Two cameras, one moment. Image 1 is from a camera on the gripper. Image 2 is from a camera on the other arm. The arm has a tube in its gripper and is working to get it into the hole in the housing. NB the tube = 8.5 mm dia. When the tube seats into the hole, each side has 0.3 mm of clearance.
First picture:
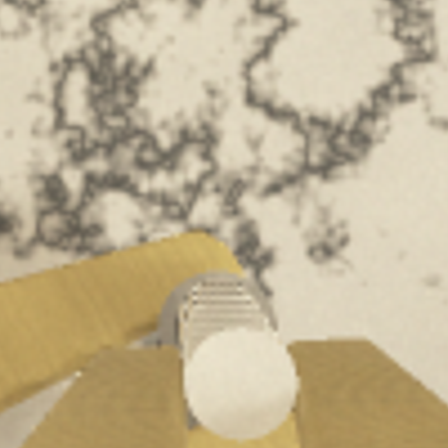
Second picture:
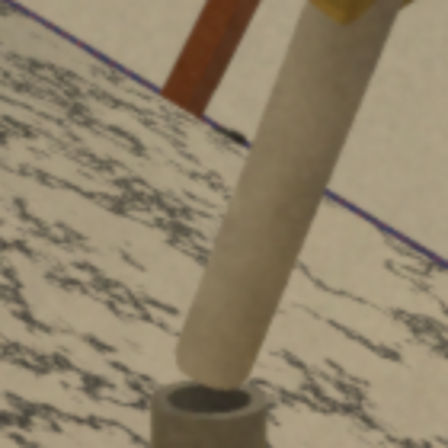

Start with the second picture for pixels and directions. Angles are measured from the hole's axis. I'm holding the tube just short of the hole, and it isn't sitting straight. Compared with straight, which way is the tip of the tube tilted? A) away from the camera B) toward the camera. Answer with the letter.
A
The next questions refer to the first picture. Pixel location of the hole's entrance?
(217, 328)
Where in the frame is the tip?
(218, 319)
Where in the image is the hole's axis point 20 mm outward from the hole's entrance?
(224, 271)
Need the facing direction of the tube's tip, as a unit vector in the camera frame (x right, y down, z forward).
[0.01, -0.02, 1.00]
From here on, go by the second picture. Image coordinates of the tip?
(209, 369)
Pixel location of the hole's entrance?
(209, 398)
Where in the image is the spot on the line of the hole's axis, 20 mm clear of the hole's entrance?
(211, 217)
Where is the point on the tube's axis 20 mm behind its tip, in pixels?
(273, 205)
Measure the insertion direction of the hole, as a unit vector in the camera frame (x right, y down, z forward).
[0.00, 0.95, 0.31]
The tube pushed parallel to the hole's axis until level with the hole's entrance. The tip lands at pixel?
(209, 398)
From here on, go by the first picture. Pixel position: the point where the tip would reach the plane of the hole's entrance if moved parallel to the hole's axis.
(217, 328)
